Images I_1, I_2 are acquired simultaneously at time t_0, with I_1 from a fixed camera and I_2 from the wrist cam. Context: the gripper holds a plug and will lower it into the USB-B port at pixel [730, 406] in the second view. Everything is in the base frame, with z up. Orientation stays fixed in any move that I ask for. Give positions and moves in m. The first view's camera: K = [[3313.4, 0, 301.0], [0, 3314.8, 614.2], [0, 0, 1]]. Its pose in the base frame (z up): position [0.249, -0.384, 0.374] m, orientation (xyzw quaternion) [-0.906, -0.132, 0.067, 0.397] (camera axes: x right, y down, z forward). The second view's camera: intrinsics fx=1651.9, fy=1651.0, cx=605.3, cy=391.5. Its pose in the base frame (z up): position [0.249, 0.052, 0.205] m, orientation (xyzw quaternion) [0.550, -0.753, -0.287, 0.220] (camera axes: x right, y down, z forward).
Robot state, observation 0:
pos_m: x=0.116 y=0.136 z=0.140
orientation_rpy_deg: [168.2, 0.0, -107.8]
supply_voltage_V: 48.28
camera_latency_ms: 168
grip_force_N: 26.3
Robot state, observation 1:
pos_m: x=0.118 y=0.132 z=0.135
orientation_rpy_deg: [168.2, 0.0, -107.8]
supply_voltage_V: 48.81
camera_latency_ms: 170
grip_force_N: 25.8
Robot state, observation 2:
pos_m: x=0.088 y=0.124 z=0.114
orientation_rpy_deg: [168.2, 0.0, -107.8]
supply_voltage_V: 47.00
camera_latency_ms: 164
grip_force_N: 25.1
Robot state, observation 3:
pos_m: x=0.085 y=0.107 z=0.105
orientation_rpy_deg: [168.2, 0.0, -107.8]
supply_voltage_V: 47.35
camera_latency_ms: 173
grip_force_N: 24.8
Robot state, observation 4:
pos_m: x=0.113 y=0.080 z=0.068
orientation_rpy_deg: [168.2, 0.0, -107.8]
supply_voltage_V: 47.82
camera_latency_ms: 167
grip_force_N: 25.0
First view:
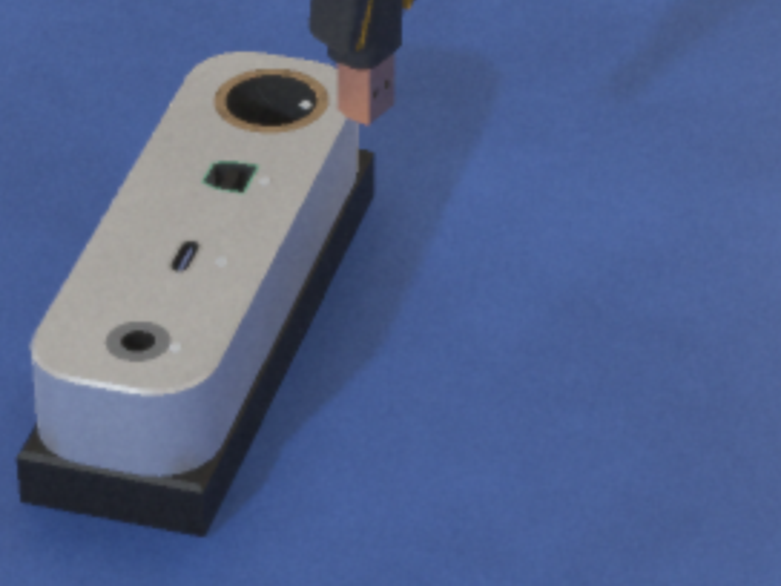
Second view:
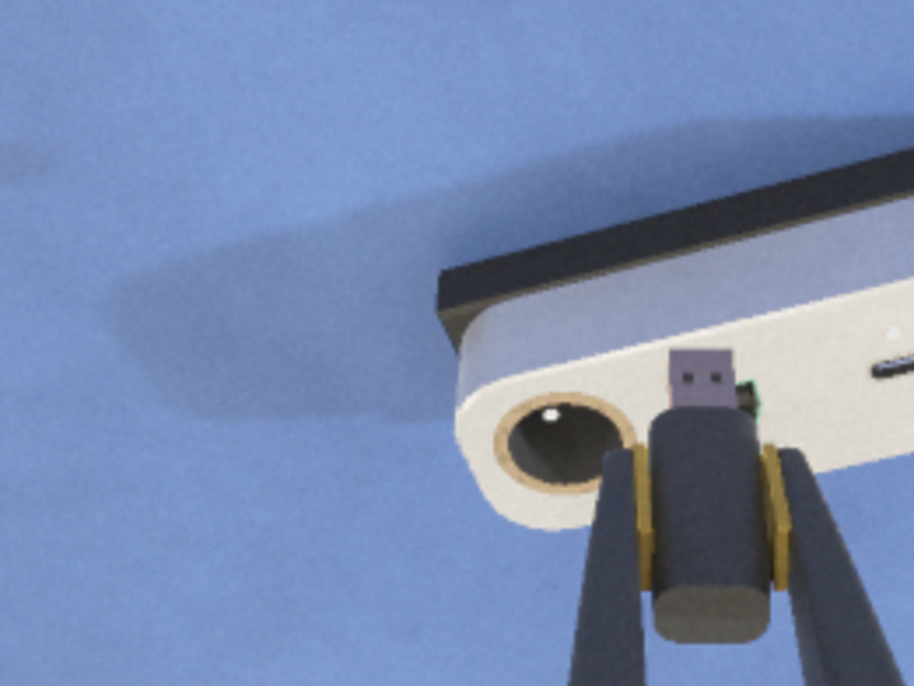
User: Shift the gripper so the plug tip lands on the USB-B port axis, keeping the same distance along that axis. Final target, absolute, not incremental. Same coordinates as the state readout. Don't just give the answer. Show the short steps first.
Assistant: Now at x=0.113 y=0.080 z=0.068
Move by x=-0.025 y=0.001 z=0.000
x: 0.113 - 0.025 = 0.088
y: 0.080 + 0.001 = 0.081
z: 0.068 + 0.000 = 0.068
=> x=0.088 y=0.081 z=0.068
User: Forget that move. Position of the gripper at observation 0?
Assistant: x=0.116 y=0.136 z=0.140
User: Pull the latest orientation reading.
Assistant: [168.2, 0.0, -107.8]
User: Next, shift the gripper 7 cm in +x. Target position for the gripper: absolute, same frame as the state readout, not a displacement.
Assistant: x=0.183 y=0.080 z=0.068
